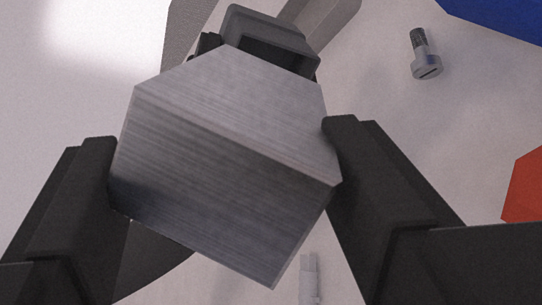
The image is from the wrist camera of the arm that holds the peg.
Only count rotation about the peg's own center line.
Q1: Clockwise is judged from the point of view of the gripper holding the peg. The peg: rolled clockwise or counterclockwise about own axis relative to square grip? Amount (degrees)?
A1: Clockwise, 26°
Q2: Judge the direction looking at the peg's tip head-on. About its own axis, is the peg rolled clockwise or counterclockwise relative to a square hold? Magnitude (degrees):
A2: Counterclockwise, 26°
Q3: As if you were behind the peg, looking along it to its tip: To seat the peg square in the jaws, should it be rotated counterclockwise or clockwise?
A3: Counterclockwise
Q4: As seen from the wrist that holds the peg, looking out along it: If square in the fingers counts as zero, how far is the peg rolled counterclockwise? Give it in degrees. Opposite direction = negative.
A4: -26
